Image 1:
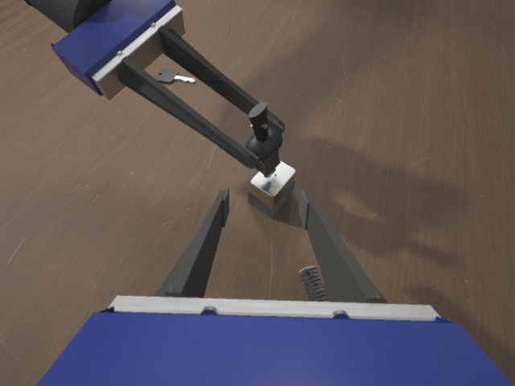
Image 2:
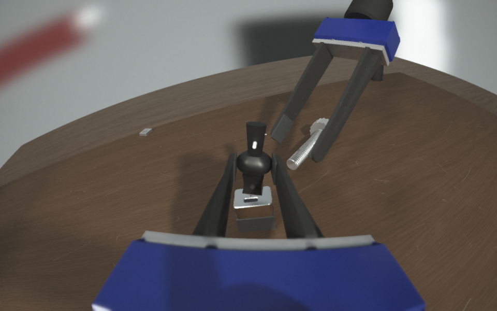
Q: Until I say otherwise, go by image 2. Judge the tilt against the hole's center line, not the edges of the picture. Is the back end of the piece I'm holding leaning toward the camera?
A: Yes.
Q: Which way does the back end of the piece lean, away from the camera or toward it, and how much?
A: Toward the camera, 4 degrees.
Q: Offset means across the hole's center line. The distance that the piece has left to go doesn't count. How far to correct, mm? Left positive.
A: 2.6 mm
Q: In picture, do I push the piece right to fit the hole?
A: No
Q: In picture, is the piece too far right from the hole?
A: Yes
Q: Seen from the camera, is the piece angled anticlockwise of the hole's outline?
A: No
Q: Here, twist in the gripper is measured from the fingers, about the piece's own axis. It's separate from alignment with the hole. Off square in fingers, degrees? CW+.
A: +7°
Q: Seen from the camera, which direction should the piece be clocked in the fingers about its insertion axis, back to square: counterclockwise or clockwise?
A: counterclockwise
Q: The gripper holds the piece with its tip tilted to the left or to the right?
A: The tip is tilted to the left.
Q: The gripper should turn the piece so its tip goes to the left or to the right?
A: So the tip goes to the right.
